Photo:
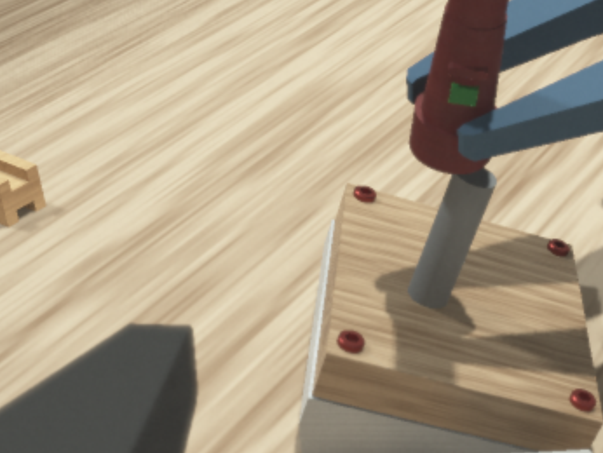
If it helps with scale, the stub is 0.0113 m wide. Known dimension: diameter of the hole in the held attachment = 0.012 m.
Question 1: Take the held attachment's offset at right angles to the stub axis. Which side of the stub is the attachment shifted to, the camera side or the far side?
The far side, 3 mm.
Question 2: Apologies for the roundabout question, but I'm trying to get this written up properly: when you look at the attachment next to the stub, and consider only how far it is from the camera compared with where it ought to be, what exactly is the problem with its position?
It's too far from the camera
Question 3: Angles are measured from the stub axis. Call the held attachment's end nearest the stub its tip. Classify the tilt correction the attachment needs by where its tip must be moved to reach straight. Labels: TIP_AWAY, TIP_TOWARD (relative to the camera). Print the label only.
TIP_TOWARD
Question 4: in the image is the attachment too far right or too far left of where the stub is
too far left
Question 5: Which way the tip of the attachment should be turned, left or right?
It should be turned to the left.
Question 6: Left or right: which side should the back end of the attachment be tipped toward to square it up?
Right
